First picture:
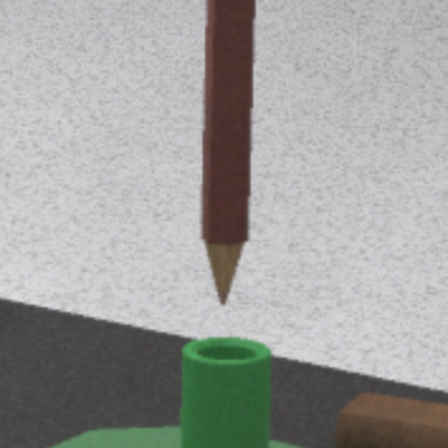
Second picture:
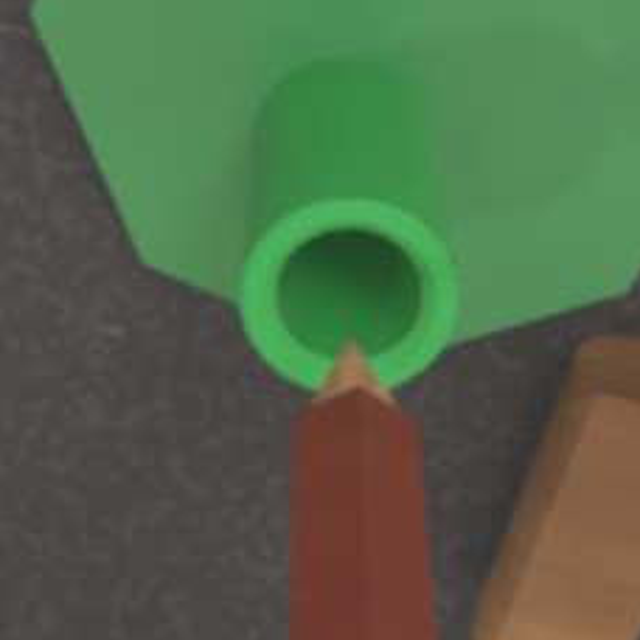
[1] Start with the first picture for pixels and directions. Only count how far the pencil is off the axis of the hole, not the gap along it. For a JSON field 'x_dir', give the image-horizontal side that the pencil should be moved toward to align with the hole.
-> right

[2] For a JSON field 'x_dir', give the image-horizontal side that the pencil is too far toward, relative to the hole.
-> left
